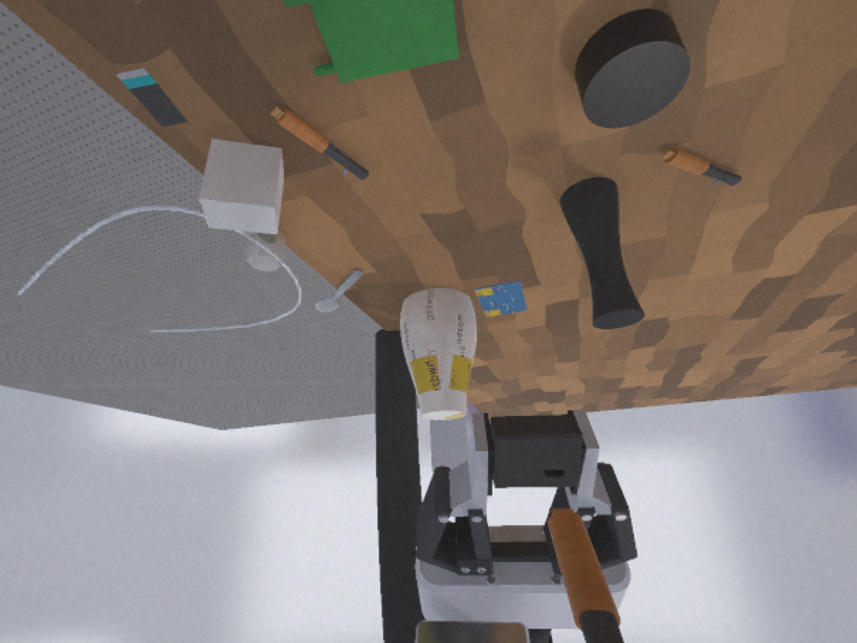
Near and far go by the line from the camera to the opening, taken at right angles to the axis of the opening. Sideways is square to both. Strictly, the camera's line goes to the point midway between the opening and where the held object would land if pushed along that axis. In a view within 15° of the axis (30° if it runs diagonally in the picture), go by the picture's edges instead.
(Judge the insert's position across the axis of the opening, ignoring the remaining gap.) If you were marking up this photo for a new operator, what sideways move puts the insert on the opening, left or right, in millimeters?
Right, 2.6 mm
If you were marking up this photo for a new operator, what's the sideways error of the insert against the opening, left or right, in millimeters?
Left, 2.6 mm
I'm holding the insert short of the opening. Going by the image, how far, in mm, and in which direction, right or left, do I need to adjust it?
2.6 mm, right
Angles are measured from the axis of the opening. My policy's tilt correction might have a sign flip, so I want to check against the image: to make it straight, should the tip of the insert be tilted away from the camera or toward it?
The tip should be tilted toward the camera.
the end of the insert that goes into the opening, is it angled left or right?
right
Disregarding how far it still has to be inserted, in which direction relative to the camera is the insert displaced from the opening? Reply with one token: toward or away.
toward
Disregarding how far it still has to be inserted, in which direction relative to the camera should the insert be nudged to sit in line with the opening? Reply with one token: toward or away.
away
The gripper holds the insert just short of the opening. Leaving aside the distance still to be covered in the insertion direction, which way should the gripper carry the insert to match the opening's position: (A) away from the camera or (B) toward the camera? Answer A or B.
A
